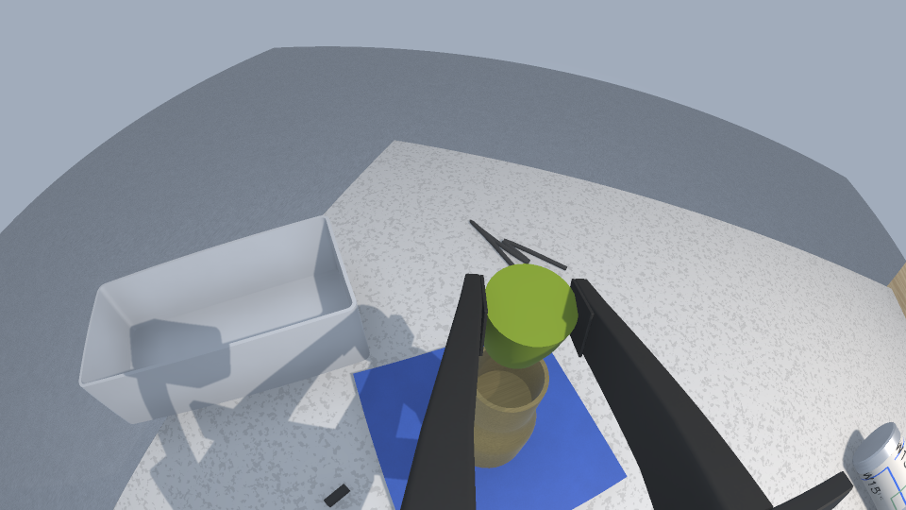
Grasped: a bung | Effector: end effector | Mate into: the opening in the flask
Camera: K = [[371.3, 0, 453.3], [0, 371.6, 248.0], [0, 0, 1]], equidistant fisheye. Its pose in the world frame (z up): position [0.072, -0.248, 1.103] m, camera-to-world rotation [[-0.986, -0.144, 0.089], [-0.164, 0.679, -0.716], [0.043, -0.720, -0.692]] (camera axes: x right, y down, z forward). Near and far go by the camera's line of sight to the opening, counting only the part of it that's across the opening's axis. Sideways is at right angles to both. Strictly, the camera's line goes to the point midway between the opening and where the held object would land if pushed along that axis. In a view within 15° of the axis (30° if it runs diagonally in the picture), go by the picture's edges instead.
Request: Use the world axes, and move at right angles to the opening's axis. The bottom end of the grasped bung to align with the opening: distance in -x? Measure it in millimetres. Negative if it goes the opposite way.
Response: +2
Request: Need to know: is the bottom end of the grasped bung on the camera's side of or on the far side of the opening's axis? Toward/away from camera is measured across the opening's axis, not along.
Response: far side
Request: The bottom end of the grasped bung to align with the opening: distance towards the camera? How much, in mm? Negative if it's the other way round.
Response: +4
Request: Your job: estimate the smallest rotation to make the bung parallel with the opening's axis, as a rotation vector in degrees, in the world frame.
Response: [5, 3, 0]
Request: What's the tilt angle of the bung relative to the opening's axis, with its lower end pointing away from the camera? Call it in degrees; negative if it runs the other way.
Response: +4.4
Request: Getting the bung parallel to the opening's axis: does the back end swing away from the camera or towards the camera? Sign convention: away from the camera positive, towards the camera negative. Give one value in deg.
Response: +4.4
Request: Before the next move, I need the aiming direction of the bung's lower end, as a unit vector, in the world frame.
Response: [0.06, -0.09, -0.99]
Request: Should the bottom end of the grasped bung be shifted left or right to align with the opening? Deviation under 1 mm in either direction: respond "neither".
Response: right
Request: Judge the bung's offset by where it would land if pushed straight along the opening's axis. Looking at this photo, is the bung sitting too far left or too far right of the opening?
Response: It's sitting too far left.
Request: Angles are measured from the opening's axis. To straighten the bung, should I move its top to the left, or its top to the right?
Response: Top to the left
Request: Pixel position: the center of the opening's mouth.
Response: (509, 374)
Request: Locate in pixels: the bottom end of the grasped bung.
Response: (514, 338)
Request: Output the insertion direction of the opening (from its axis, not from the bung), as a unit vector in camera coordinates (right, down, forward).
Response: [-0.04, 0.72, 0.69]
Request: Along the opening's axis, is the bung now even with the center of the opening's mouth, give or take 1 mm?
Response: no
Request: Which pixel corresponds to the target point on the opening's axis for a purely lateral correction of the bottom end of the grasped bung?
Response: (518, 348)
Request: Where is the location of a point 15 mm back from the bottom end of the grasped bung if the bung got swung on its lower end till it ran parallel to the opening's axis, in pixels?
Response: (521, 316)
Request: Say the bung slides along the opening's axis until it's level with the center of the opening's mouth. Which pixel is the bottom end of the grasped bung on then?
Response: (505, 365)
